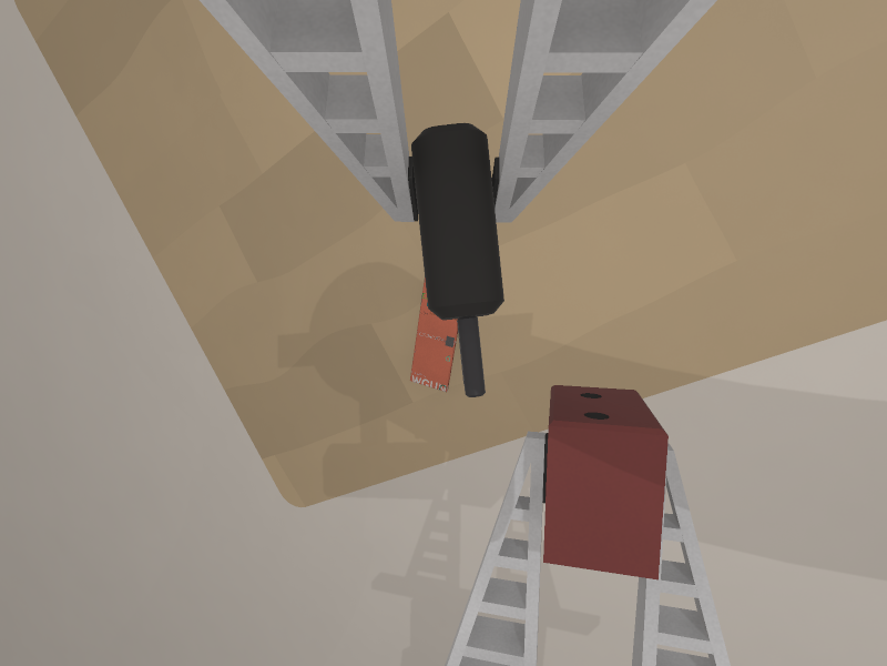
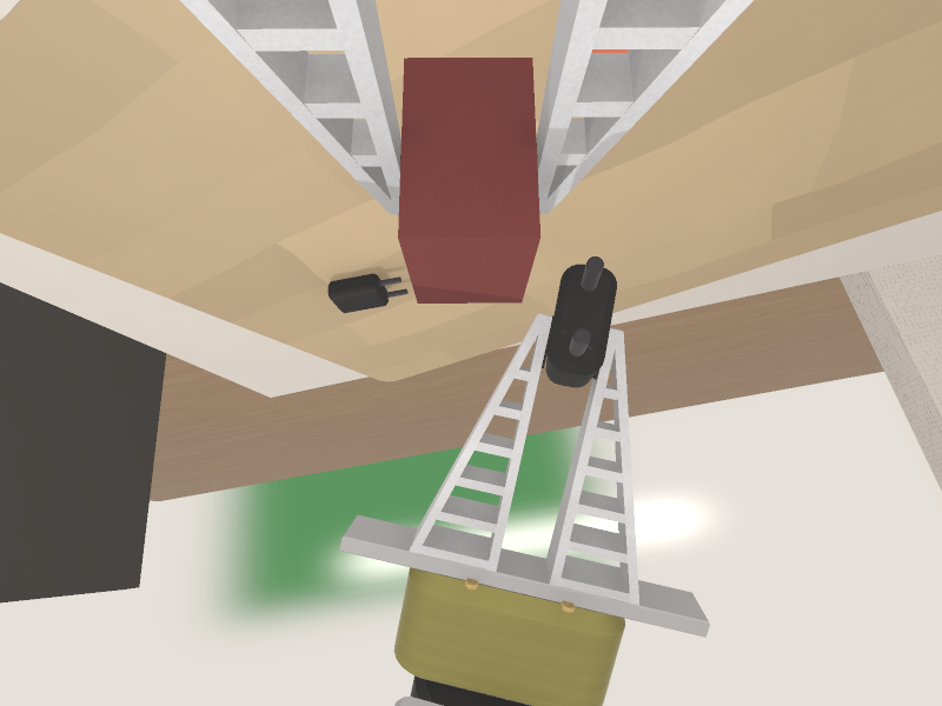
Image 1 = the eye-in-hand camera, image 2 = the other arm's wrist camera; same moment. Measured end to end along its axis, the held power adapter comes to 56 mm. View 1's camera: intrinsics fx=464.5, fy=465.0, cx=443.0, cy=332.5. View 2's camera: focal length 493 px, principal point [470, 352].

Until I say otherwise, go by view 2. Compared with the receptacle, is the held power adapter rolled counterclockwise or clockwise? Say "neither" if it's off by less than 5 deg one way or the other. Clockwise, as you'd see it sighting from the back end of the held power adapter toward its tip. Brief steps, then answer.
Across its tip, its midline runs from [580, 298] to [597, 301]
Matched to the receptacle, that would run from [580, 300] to [597, 299]
So it's rolled about 13° counterclockwise
Answer: Counterclockwise
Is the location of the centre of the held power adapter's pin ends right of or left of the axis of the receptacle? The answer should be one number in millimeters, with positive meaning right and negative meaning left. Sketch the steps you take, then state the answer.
Tip at [588, 299], receptacle at [475, 240]
Gap along the axis ≈ 5.2 mm
Pushed straight in, it lands at [593, 292]
Its miss has a component of 128.0 px right
Scale that way ≈ 4.14 px/mm
Offset = 128.0 / 4.14 = 30.9 mm
Answer: 30.9
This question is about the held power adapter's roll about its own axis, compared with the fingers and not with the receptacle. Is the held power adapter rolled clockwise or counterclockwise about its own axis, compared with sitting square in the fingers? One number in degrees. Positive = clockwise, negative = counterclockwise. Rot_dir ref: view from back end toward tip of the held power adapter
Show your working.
Across its tip, its midline runs from [580, 298] to [597, 301]
Square in the fingers, that would run from [580, 298] to [597, 301]
So it's rolled about 0°
Answer: 0
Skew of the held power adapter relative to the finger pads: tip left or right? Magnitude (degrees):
Left, 7 deg
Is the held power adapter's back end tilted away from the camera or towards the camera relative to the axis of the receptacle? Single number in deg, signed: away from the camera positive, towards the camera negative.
7
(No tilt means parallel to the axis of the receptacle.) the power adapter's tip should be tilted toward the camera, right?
no
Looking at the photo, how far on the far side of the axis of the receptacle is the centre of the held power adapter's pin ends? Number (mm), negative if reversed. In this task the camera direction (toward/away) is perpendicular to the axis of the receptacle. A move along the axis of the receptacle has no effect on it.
-4.7
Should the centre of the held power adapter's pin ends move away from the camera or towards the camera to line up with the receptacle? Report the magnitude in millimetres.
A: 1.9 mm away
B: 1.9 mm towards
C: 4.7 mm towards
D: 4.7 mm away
D
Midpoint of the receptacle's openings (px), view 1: [593, 404]
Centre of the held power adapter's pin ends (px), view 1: [473, 389]
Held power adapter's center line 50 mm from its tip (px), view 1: [451, 176]
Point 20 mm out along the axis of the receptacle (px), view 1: [597, 325]
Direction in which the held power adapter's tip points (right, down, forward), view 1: [0.10, 0.99, 0.01]
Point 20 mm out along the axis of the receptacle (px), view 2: [475, 273]
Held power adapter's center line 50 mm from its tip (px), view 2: [574, 339]
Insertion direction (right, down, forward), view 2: [0.00, -0.25, -0.97]
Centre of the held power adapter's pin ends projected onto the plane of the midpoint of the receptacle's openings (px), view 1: [473, 411]
